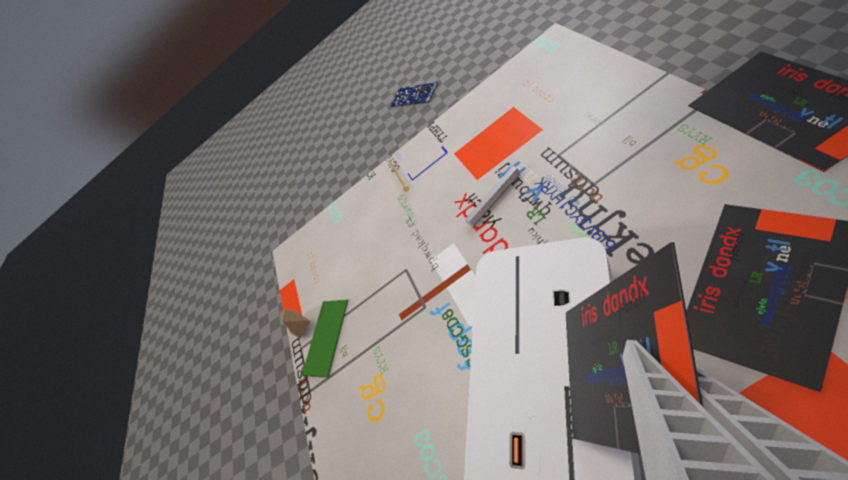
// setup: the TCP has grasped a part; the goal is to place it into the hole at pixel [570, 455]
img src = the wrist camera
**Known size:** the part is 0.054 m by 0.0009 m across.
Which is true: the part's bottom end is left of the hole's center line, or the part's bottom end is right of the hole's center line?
right

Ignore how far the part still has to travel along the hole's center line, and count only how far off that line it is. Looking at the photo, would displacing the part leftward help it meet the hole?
Yes

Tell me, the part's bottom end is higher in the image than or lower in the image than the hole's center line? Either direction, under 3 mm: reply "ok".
higher

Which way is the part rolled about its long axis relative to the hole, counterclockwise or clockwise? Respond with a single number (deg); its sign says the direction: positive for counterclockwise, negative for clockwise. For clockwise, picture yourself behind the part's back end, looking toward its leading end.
0

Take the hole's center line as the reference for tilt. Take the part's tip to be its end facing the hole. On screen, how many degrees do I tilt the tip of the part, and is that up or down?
11°, down

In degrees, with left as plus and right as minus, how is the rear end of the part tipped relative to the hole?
-28°

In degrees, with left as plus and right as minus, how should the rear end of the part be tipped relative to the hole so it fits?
+28°

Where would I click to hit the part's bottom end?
(569,372)

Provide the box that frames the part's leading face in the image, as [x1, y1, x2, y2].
[565, 315, 574, 435]

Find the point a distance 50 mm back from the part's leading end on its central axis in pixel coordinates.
(621,359)

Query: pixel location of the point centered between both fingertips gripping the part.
(639,349)

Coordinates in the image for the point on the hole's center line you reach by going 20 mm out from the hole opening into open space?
(559,450)

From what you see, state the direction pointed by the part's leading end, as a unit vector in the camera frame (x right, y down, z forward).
[0.00, 0.37, 0.93]

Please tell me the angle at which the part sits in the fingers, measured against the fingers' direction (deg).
41 deg

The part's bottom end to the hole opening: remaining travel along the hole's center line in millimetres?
Unclear from nearly end-on: roughly 0 to 16 mm. A side view would settle it.

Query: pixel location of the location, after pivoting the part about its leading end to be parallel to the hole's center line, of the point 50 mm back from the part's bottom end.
(540,337)

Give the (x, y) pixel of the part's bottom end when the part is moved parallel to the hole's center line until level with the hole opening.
(571,374)
